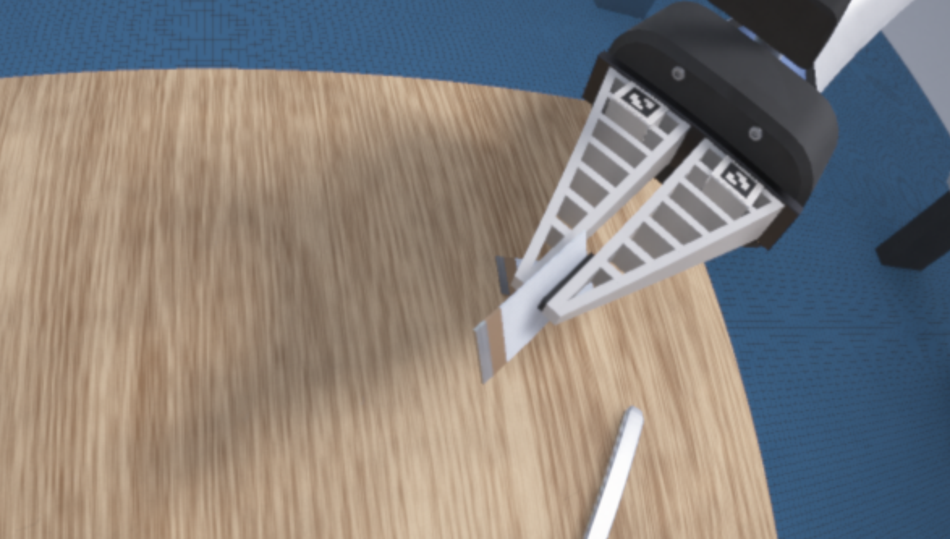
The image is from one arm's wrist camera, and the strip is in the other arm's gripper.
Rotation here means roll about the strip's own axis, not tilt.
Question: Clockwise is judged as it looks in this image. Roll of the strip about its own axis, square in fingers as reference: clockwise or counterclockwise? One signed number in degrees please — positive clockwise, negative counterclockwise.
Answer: -26.5
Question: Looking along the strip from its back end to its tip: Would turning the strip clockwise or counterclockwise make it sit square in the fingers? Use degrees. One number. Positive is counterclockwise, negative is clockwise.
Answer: 26.5
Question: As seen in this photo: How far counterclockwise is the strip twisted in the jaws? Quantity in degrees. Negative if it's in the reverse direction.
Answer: 26.5
